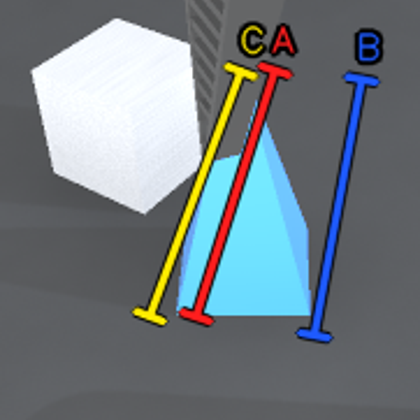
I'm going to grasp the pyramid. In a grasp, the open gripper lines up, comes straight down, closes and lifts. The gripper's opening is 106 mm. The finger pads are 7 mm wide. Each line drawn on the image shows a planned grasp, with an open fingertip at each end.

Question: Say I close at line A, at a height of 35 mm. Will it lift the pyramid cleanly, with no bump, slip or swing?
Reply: Yes.
